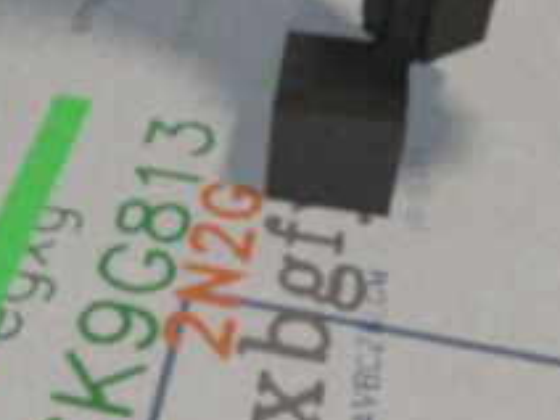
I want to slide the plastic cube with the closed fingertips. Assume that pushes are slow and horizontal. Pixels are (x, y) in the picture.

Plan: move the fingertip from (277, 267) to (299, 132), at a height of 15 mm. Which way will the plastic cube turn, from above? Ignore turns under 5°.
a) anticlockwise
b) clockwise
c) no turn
b
